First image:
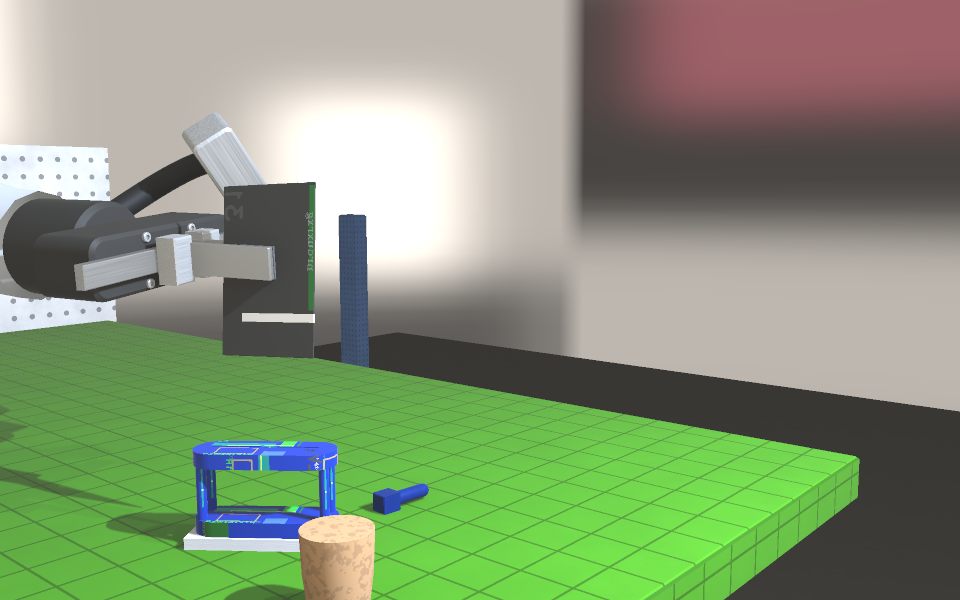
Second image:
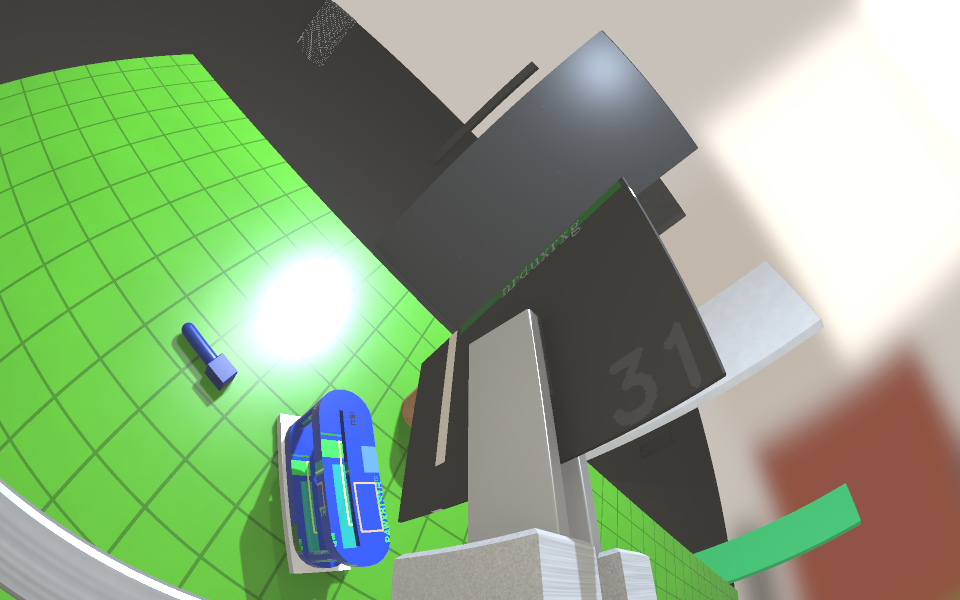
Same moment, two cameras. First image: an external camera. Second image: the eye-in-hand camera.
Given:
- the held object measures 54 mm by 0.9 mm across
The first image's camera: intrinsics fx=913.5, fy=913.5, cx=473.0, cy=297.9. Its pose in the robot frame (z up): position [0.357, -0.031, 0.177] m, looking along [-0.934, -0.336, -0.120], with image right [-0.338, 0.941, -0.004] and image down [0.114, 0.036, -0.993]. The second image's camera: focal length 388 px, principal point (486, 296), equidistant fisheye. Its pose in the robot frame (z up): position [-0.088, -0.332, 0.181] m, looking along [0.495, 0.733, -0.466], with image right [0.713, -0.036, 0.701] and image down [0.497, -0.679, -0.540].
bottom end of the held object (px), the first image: (267, 356)
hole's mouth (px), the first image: (265, 446)
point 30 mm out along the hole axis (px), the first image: (263, 388)
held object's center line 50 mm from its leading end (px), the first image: (268, 256)
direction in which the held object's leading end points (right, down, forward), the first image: [-0.01, 1.00, -0.01]
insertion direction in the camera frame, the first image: [0.00, 0.99, 0.12]
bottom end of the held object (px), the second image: (411, 435)
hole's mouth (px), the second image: (347, 475)
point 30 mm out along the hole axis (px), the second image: (389, 456)
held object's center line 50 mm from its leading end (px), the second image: (525, 354)
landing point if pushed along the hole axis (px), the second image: (342, 470)
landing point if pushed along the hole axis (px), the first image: (270, 445)
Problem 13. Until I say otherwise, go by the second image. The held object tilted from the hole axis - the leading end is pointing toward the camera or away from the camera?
away
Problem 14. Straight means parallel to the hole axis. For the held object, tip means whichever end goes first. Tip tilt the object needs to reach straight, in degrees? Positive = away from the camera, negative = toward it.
-6°
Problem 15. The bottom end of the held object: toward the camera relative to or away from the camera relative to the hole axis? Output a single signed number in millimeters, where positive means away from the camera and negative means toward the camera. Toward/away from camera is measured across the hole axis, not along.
-0.9
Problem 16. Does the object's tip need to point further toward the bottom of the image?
No
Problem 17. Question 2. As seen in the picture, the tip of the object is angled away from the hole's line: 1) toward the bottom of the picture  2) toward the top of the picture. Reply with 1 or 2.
1
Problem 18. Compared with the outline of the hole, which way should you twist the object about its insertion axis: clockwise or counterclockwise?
Twist it counterclockwise.
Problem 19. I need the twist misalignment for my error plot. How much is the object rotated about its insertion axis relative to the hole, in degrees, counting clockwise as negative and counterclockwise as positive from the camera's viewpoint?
-19°
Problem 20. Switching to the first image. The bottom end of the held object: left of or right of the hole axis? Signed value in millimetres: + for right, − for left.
2.5
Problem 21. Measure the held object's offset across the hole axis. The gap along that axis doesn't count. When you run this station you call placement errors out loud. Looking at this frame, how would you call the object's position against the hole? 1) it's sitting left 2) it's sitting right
2
